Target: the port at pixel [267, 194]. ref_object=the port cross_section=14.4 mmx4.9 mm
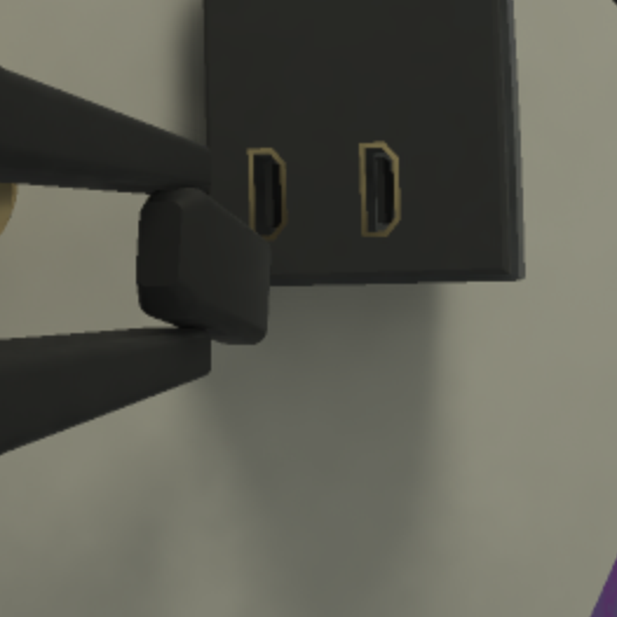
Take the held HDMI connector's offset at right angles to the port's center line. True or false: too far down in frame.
True

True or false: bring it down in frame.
False

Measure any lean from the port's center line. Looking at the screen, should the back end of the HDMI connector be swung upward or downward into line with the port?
downward

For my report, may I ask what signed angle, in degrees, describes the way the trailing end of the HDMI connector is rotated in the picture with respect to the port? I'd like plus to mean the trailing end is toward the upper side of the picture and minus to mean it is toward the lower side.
+10°
